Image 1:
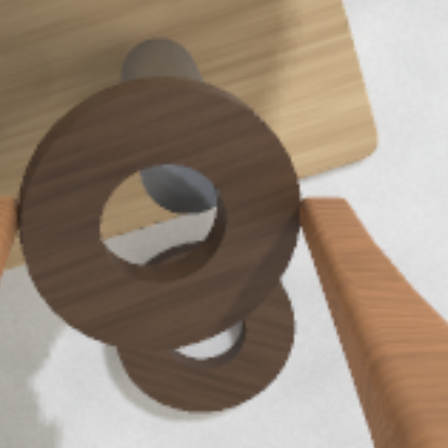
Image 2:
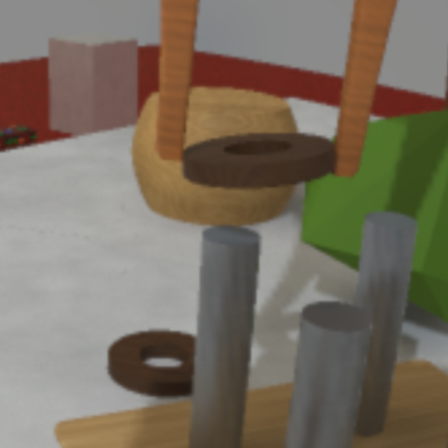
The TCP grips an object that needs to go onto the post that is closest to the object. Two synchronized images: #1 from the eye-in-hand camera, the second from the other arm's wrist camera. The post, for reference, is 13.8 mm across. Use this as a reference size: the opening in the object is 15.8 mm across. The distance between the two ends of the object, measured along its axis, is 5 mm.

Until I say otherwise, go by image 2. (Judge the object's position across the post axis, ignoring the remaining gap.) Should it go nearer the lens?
Yes
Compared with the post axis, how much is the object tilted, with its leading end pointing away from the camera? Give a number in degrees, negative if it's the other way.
-2
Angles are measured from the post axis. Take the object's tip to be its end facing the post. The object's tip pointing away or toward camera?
toward
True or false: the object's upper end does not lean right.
true
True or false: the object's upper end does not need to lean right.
false
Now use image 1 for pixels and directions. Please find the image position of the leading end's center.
(156, 209)
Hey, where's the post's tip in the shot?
(189, 167)
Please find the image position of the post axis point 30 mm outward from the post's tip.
(214, 241)
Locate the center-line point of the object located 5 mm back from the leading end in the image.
(163, 224)
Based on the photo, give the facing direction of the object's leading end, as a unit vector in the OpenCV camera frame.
[-0.19, -0.34, 0.92]
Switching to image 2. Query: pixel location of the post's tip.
(231, 235)
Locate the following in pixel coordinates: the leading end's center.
(259, 169)
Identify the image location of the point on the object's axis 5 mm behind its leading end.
(257, 148)
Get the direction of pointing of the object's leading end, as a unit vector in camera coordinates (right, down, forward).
[0.14, 0.92, 0.36]
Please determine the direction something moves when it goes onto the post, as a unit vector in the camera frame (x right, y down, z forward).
[0.02, 0.90, 0.43]
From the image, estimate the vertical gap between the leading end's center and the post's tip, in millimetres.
15.6 mm
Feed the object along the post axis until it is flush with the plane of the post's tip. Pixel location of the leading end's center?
(255, 234)
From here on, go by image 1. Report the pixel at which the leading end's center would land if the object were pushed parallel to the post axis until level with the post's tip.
(148, 173)
